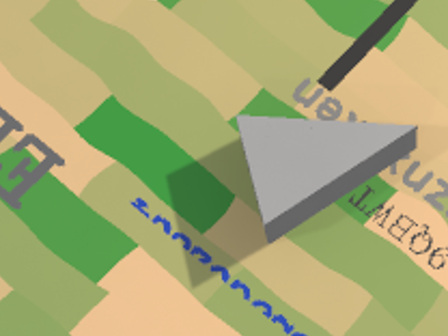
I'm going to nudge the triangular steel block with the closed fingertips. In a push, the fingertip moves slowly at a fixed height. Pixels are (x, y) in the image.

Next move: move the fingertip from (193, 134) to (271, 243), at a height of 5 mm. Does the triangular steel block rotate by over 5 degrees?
Yes.
